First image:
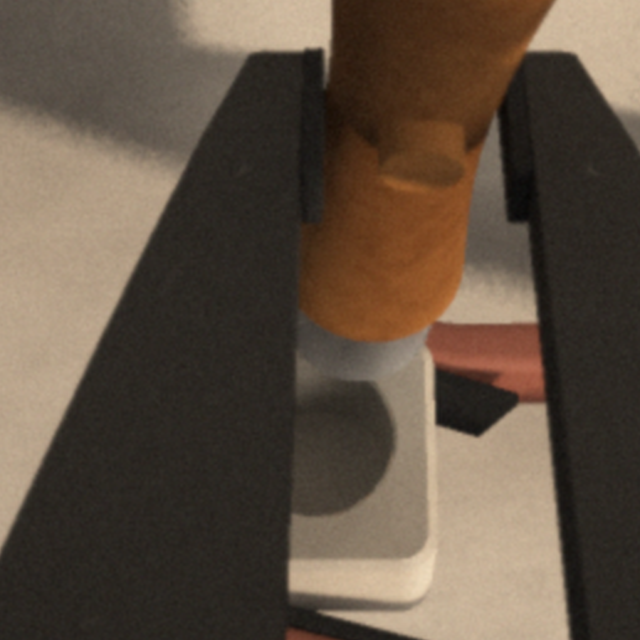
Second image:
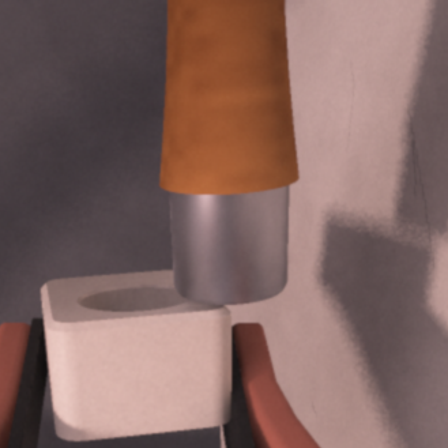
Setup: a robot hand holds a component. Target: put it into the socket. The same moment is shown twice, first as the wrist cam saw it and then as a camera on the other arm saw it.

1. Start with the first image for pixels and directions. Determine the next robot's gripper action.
Swing the component's back end 6° left and 2° away from the camera, pivoting on its tip. Shift the component 5.8 mm left and 15.3 mm toward the camera. Then slide it straight in.
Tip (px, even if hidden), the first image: (356, 311)
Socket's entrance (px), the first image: (313, 435)
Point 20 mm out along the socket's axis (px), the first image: (308, 371)
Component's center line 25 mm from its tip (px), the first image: (377, 225)
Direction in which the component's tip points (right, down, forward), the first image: [-0.10, 0.53, 0.85]
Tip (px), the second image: (230, 286)
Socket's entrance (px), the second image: (135, 297)
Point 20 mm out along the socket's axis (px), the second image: (129, 177)
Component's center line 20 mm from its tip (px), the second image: (228, 164)
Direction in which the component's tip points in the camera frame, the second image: [0.07, 0.90, 0.42]
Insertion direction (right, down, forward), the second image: [0.05, 0.94, 0.32]
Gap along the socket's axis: 1.6 mm
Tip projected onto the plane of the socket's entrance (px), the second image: (230, 296)
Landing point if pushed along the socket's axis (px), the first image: (356, 316)
